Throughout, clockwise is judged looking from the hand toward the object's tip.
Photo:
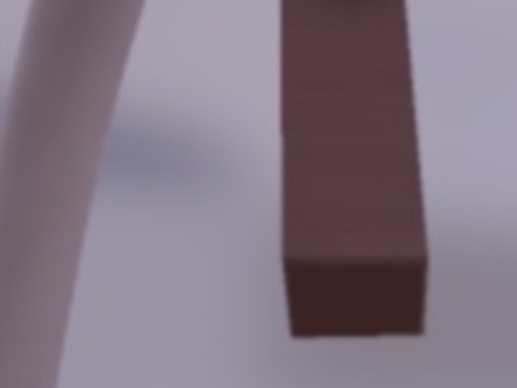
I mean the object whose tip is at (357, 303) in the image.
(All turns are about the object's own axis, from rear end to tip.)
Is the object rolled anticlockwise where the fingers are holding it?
No
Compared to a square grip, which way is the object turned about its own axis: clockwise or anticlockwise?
Clockwise
